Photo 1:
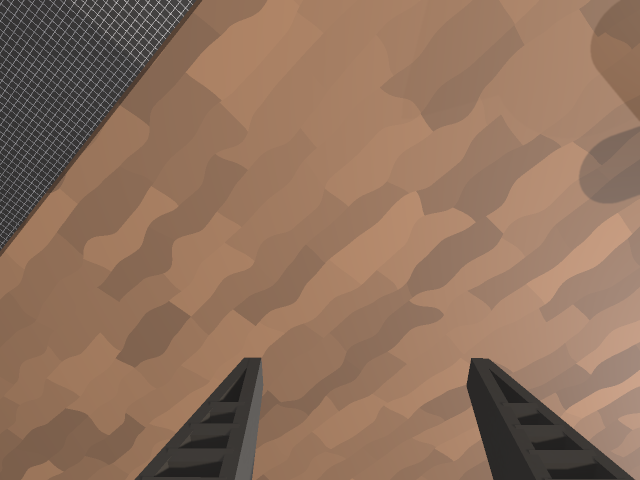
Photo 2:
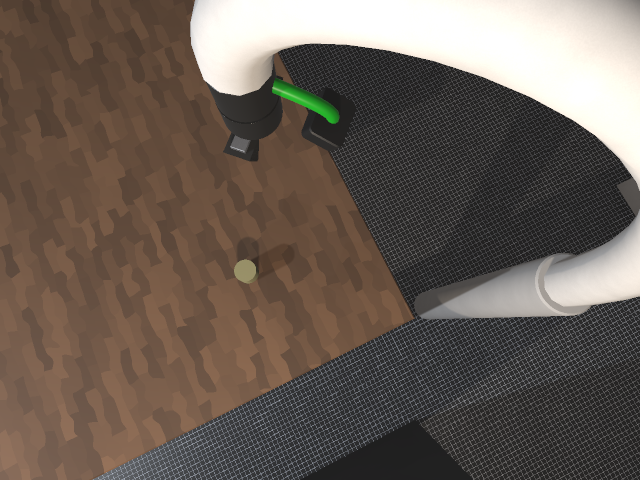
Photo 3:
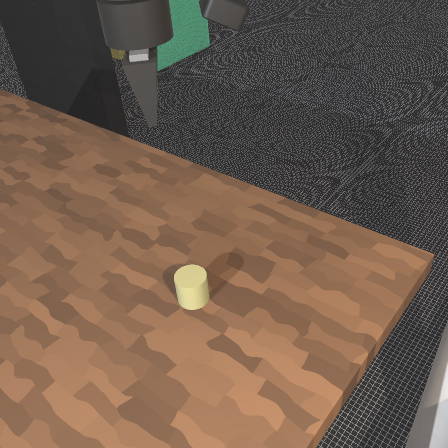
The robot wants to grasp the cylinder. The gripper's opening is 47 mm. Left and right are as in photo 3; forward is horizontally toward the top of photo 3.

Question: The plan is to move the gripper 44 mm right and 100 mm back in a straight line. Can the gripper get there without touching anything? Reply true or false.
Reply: true
